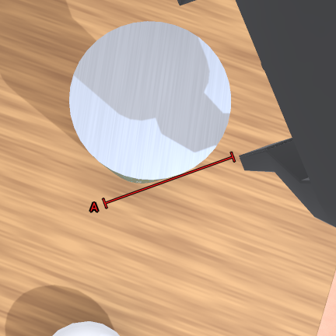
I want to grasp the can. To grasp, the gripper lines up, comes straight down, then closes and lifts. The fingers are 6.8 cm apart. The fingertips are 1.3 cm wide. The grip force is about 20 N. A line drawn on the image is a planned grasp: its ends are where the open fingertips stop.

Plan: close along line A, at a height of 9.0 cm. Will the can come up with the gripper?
No
